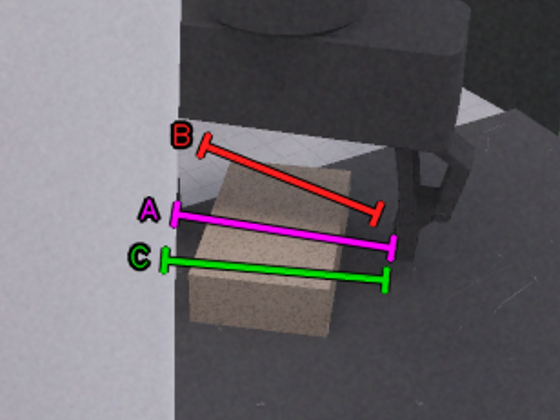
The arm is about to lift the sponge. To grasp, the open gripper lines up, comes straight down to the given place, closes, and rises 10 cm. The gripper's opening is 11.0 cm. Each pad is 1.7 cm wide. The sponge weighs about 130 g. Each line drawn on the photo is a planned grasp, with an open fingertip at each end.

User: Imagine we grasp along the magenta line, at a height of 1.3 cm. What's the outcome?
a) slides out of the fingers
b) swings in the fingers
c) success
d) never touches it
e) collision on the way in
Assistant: c
